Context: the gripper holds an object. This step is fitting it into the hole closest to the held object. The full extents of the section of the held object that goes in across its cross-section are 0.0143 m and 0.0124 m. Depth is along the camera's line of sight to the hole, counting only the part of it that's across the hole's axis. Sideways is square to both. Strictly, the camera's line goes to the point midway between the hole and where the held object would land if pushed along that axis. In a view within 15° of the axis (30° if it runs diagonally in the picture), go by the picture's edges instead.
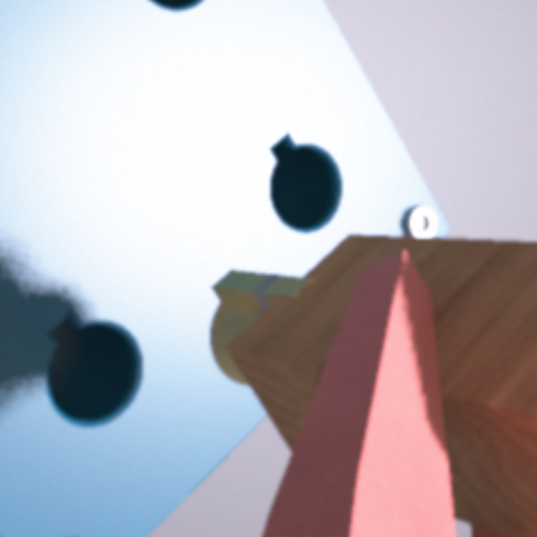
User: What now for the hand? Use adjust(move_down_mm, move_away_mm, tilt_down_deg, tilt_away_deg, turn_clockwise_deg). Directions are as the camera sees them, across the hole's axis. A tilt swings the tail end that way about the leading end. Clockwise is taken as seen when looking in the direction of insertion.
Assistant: adjust(9.3, -6.0, 0, 0, 0)
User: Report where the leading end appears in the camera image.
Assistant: (252, 331)
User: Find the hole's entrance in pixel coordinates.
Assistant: (95, 373)
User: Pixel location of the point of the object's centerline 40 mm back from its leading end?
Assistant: (482, 375)
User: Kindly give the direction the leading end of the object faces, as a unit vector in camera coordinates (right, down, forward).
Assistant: [-0.60, 0.09, 0.79]
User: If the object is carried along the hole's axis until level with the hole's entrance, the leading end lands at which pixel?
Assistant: (155, 312)
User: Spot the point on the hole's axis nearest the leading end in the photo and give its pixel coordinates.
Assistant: (188, 401)
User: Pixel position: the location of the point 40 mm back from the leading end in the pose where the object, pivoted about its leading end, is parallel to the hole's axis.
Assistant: (481, 375)
